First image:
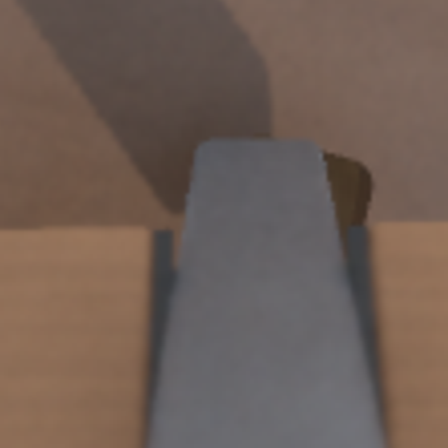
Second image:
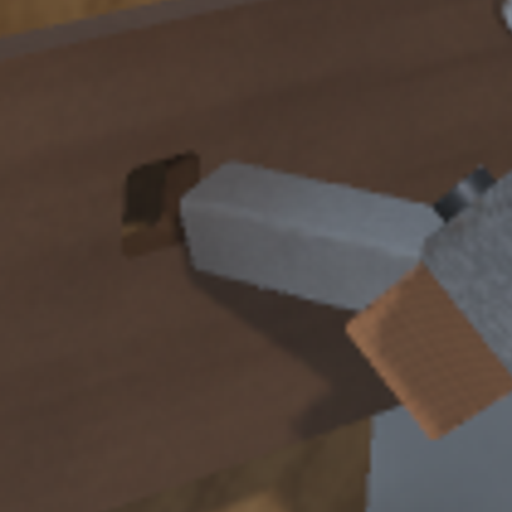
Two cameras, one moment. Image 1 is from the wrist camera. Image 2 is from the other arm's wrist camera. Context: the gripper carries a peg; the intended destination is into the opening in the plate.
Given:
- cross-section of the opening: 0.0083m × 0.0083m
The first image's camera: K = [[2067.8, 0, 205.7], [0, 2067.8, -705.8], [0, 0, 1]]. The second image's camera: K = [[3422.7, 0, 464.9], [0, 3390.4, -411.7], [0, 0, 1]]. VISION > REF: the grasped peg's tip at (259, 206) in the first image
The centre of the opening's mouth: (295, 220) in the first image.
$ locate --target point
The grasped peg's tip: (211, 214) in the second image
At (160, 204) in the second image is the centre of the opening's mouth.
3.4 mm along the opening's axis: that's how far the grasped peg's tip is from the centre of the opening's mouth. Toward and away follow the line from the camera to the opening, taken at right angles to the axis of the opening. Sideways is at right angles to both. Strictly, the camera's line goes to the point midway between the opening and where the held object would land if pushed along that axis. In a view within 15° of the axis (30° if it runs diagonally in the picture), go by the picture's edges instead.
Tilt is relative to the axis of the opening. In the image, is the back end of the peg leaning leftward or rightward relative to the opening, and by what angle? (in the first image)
Leftward, 7.3°

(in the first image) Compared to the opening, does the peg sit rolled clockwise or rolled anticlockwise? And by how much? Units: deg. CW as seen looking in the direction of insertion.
anticlockwise, 16.2°

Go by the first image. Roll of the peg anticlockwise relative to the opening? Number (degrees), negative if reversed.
16.2

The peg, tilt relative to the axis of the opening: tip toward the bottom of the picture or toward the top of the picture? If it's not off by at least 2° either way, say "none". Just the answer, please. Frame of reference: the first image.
up

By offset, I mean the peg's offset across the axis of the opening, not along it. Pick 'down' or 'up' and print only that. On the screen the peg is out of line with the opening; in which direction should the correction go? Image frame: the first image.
down

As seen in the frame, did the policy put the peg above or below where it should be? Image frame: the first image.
Above
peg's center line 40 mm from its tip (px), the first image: (264, 398)
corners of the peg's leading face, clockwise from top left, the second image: (177, 200), (228, 162), (244, 228), (194, 266)
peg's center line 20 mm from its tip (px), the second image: (391, 257)
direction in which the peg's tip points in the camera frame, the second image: [-0.78, -0.06, 0.63]
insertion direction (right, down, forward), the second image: [-0.71, -0.19, 0.68]
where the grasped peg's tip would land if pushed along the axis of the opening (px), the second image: (185, 202)
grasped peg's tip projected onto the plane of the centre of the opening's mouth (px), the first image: (252, 201)

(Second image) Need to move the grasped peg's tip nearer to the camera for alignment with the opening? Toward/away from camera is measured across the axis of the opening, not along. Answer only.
yes

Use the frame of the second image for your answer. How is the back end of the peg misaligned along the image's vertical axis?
Tilted up

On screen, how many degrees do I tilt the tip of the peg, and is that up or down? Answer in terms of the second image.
8.9°, up
